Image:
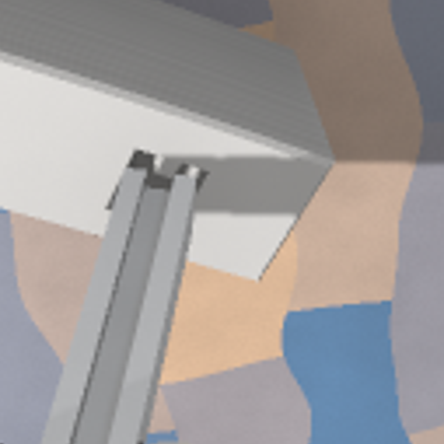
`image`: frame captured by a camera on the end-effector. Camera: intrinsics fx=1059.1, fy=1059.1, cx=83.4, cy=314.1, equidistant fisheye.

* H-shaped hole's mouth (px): (156, 190)
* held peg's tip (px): (159, 200)
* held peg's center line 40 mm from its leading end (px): (111, 384)
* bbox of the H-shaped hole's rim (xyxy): [106, 151, 207, 228]
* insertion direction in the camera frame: [-0.02, -0.69, 0.73]
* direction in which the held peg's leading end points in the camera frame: [0.21, -0.71, 0.67]
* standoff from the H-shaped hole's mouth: 4.3 mm
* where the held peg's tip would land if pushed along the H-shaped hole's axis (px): (157, 184)
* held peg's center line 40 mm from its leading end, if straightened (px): (181, 378)
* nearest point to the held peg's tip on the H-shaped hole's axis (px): (158, 206)
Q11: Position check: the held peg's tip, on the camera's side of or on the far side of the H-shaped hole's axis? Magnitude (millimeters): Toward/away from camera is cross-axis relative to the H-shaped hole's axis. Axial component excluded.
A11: camera's side, 1.2 mm
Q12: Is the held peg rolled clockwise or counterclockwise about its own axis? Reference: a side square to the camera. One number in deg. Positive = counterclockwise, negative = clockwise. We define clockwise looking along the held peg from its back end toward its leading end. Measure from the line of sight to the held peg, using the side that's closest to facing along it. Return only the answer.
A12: 9
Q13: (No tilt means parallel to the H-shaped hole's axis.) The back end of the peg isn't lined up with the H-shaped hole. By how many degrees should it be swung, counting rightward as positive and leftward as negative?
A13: +14°
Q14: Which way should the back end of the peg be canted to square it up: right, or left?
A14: It should be canted right.
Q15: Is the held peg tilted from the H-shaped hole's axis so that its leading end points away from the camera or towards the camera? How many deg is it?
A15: towards, 1°
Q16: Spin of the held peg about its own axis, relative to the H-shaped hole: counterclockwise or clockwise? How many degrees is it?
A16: counterclockwise, 21°
